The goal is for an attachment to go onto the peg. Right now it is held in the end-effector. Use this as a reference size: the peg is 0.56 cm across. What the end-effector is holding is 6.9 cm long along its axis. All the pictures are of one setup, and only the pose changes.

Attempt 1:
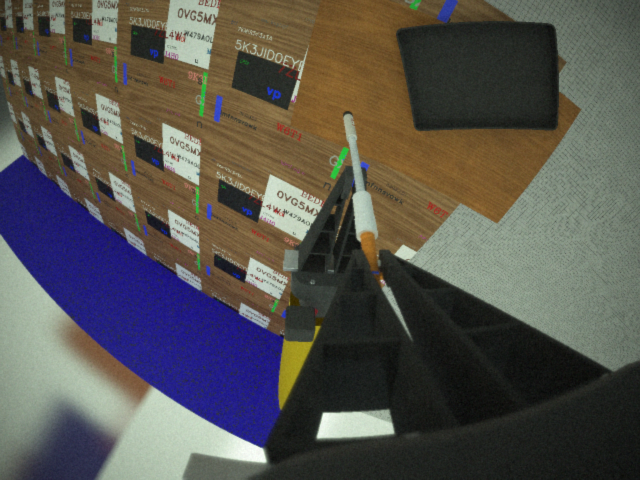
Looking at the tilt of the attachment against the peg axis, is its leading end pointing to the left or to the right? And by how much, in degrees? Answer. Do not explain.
0.0°
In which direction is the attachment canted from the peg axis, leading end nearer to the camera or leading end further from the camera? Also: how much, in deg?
0.0°
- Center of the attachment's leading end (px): [361, 197]

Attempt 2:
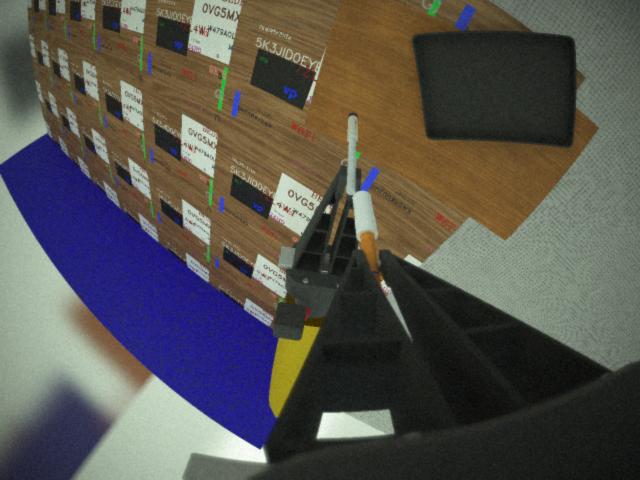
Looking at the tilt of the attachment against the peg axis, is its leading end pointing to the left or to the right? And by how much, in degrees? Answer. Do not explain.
6.1° left
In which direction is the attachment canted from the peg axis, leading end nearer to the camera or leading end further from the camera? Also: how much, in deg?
1.3° nearer
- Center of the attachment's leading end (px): [361, 197]

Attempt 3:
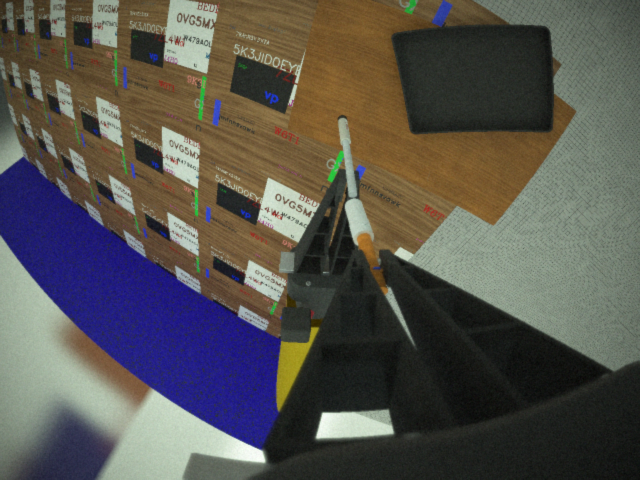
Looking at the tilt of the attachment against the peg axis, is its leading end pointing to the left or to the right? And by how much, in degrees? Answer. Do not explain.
6.7° left
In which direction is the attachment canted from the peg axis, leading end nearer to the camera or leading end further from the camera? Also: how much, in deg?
7.6° further
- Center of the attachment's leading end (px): [353, 205]

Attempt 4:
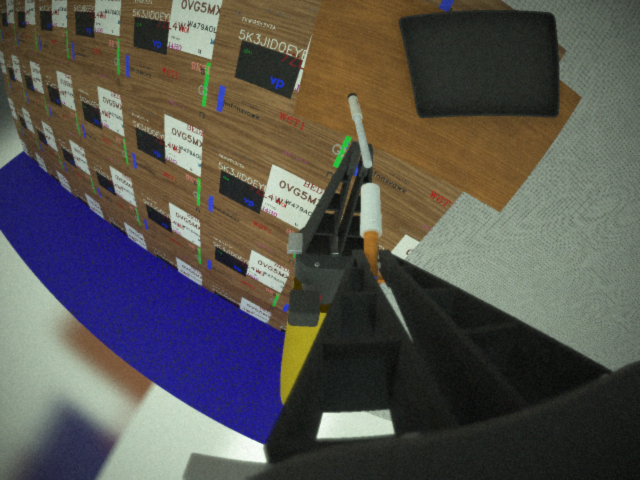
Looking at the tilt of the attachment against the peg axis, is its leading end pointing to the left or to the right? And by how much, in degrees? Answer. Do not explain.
7.6° right
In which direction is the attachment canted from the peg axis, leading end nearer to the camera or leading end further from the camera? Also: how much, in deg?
9.4° nearer
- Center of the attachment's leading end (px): [370, 188]

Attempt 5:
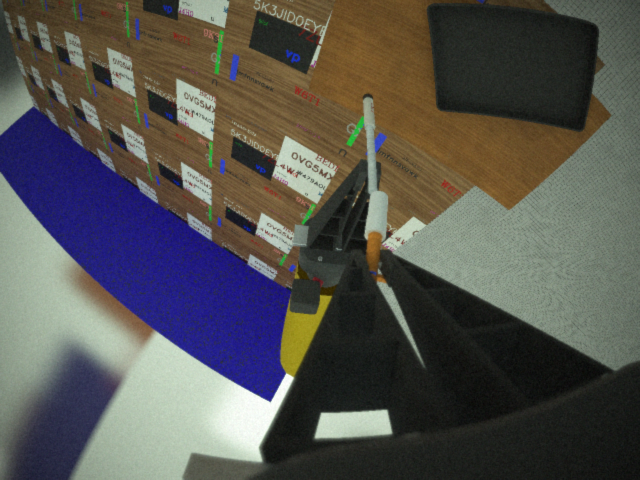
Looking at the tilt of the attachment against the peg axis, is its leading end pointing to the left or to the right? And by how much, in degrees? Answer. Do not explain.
5.7° right
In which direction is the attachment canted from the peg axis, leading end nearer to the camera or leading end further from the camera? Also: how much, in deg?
10.3° further
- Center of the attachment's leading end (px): [379, 197]

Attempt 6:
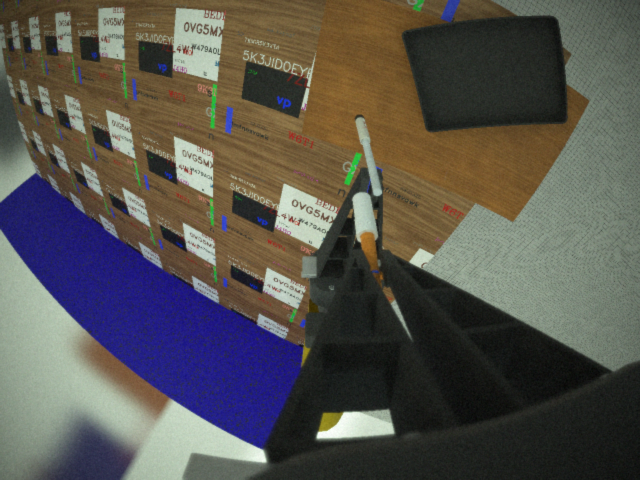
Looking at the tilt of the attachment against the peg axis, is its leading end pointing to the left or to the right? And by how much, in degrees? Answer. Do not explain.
0.0°
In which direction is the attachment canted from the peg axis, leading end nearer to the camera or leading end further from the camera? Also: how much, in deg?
0.0°
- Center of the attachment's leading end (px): [361, 198]
